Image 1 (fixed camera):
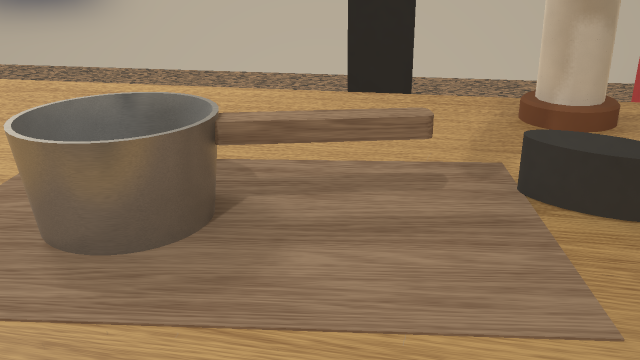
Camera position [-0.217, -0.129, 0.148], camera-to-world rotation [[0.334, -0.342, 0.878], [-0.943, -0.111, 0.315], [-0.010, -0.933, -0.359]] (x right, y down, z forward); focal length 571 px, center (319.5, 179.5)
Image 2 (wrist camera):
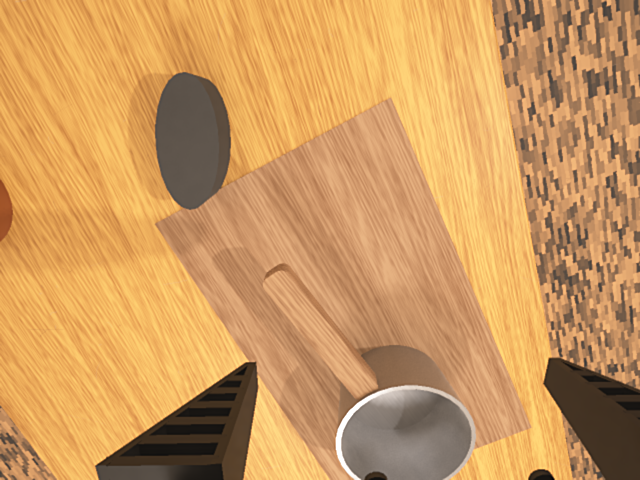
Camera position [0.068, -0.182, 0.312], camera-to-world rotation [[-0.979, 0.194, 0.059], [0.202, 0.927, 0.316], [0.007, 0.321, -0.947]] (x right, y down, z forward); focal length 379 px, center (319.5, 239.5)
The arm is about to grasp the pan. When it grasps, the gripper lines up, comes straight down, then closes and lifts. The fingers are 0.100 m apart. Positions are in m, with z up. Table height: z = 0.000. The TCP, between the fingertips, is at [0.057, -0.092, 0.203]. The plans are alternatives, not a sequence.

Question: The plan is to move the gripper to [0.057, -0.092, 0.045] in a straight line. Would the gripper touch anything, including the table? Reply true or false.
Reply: false

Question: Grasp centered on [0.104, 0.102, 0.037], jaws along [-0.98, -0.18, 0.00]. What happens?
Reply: It's held firmly, and lifts cleanly.

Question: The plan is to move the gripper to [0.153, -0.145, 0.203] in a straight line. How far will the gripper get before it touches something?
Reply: All the way
